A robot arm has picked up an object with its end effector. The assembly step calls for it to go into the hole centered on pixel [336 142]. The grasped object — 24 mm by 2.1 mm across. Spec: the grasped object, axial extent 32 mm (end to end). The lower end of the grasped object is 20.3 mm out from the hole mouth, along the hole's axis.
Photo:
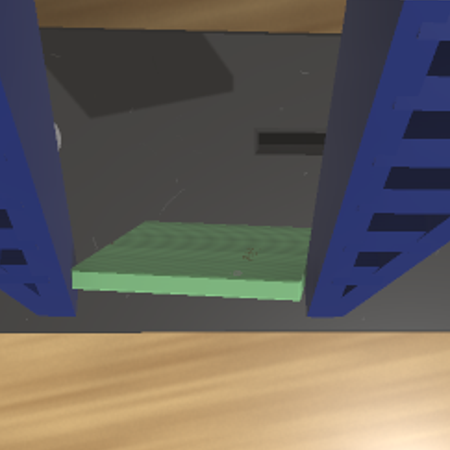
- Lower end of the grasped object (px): (230, 232)
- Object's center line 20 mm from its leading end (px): (204, 261)
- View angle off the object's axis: 13.0°
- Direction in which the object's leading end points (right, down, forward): [0.14, -0.35, 0.93]
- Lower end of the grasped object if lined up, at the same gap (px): (362, 153)
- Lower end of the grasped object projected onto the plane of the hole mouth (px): (223, 209)
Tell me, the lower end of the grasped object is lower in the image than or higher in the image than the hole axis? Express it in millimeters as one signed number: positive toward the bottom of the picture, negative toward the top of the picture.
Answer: 10.4
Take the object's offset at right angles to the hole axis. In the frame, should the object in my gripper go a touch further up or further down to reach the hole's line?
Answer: up
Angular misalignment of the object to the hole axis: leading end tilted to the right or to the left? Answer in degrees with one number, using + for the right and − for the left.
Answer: 12.1
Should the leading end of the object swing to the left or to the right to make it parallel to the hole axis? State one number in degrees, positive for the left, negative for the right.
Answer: 12.1
